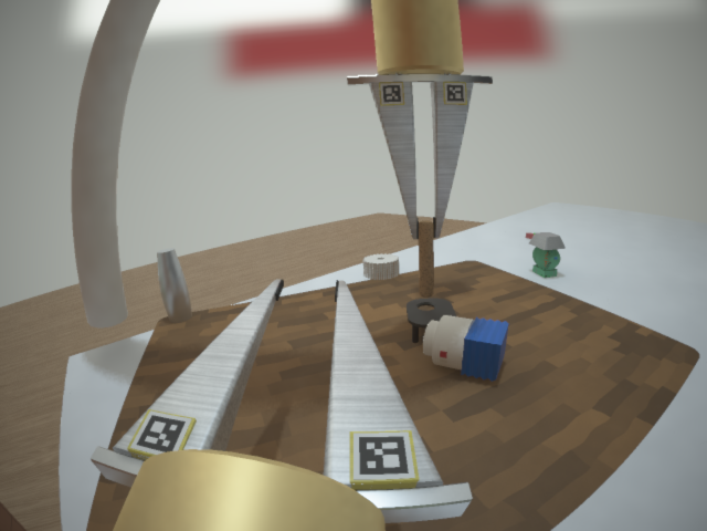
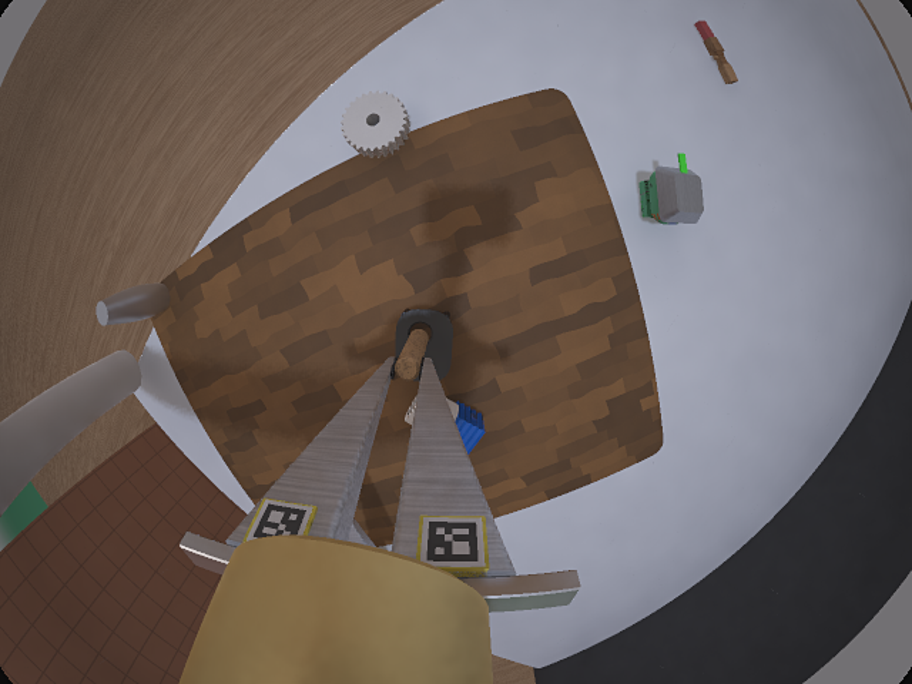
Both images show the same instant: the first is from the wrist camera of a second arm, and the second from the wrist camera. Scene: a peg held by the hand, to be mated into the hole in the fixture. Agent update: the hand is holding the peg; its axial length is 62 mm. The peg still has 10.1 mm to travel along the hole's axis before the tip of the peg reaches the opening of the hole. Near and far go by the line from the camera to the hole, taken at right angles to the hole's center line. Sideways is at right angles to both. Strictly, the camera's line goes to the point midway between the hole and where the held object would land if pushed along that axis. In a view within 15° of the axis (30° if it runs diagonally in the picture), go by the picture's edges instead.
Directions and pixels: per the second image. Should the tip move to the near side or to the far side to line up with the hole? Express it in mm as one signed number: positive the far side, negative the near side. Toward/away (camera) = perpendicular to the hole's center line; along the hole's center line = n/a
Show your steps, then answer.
The second image: tip at (419, 337), hole at (420, 334)
The first image: tip at (426, 295), hole at (426, 306)
Let g be the gap along the axis, d the offset away from the second image's camera, and s the offset to the right in the second image
s ≈ 0.0 mm
In the second image it looks 2.6 mm out along the axis: 0.26 g + 0.97 d = 2.6
In the first image it looks 9.2 mm out along the axis: 0.91 g - 0.4 d - 0.08 s = 9.2
Solving: g = 10.1 mm, d = 0.0 mm
Answer: 0.0
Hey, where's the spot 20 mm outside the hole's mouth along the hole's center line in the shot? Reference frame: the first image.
(426, 284)
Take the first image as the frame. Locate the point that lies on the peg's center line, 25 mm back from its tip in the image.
(426, 266)
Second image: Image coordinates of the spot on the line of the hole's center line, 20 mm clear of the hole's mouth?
(417, 341)
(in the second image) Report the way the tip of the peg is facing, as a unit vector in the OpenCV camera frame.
[-0.01, -0.27, 0.96]
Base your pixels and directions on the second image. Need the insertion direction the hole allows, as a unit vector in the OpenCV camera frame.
[-0.01, -0.27, 0.96]
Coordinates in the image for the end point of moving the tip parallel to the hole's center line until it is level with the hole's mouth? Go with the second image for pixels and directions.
(420, 334)
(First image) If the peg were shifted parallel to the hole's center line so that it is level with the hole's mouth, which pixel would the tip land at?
(426, 306)
